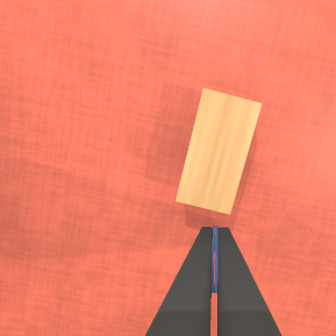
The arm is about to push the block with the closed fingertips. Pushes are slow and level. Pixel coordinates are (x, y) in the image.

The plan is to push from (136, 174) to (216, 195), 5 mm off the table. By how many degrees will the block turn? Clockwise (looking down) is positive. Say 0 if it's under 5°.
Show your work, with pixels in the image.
In the image, it goes mostly right.
The center of mass is at (217, 149).
The push's line passes below the center of mass.
Pushing right, below the center of mass, turns it counterclockwise.
Answer: -45
